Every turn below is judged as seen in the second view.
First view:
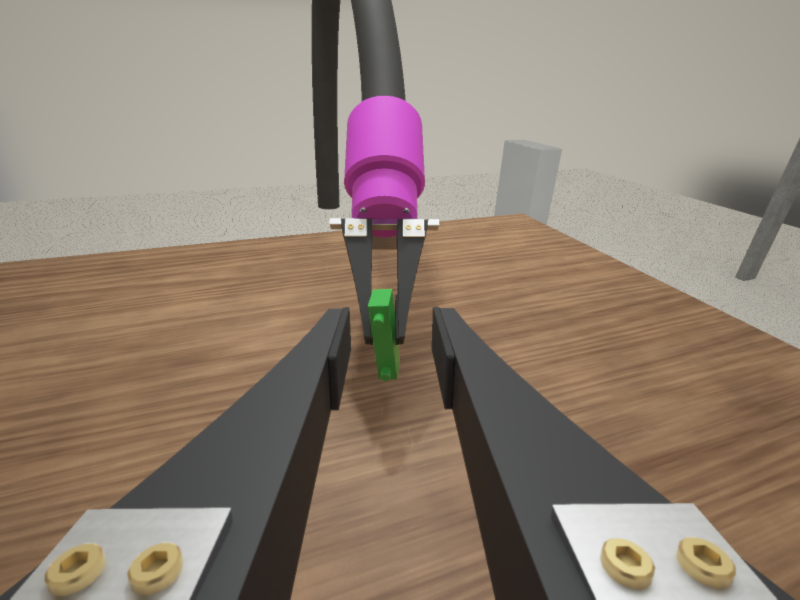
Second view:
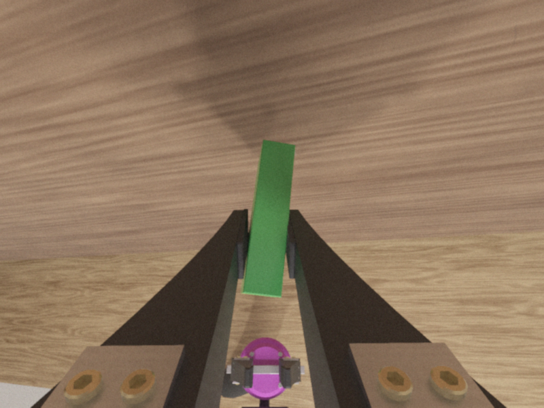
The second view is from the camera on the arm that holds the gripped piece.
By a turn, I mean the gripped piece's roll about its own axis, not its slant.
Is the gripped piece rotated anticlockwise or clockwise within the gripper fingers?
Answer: clockwise
